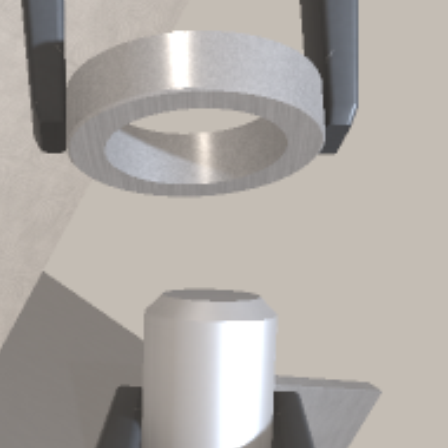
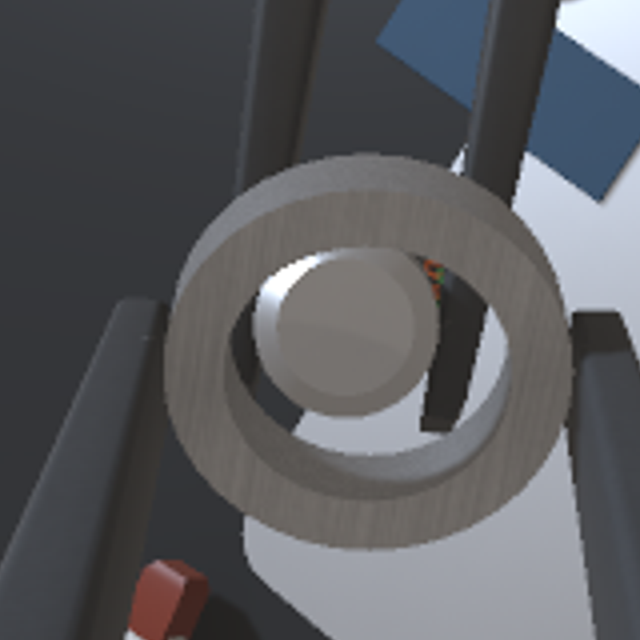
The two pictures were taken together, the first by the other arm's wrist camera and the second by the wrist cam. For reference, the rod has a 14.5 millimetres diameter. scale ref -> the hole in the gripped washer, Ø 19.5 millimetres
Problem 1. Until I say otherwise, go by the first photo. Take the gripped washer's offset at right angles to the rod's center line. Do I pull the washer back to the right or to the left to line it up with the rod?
right

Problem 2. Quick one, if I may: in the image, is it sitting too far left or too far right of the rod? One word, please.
left

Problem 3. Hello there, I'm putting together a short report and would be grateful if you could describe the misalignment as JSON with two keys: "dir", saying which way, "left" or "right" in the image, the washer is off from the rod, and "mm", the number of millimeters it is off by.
{"dir": "left", "mm": 2.1}

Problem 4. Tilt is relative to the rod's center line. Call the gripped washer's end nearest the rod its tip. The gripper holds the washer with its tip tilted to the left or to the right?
The tip is tilted to the right.

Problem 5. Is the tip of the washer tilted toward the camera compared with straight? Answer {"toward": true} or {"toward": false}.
{"toward": true}

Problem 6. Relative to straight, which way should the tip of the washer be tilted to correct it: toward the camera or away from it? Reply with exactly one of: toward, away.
away

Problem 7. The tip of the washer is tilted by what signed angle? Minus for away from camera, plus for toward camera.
+24°
